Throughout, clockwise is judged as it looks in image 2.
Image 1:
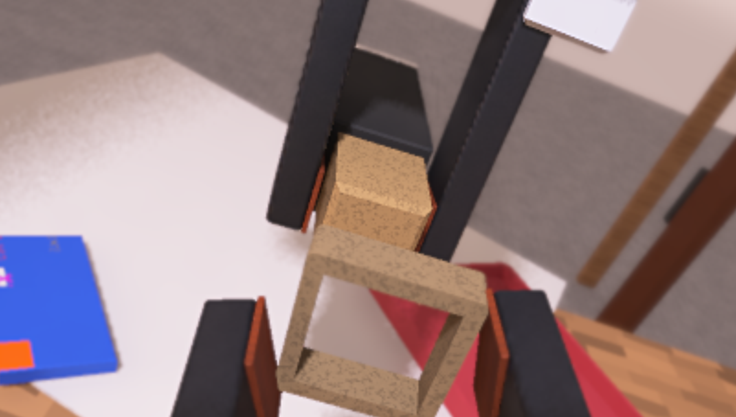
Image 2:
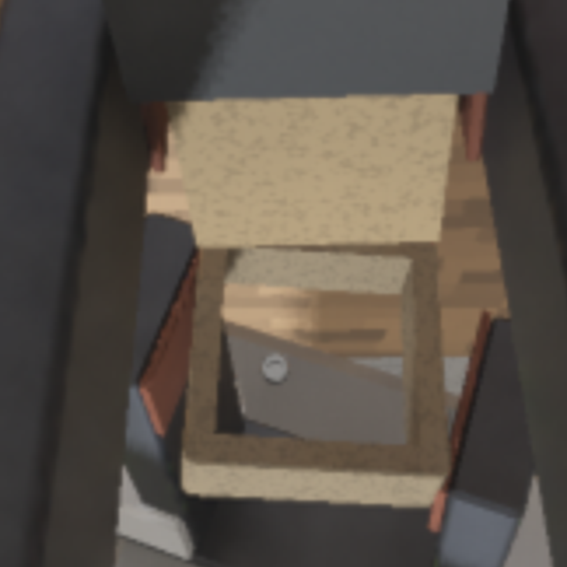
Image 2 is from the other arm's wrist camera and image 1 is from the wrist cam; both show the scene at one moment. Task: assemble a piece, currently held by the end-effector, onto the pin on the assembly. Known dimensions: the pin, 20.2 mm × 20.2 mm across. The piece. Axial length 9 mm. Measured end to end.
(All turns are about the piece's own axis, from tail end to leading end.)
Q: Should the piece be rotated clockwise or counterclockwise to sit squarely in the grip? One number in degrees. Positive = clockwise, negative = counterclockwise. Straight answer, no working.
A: +18
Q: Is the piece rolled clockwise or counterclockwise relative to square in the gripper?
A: counterclockwise
